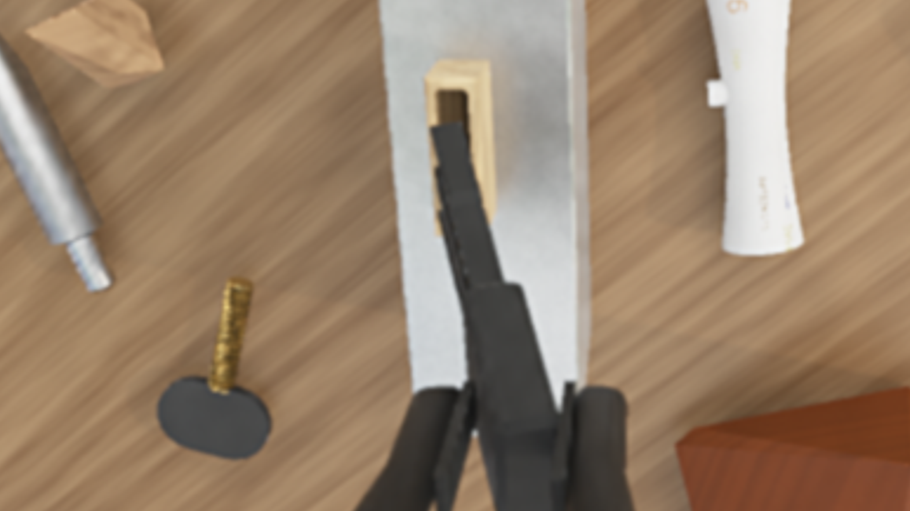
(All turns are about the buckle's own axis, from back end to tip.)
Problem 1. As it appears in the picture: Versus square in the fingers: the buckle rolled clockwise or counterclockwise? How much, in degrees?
Clockwise, 4°
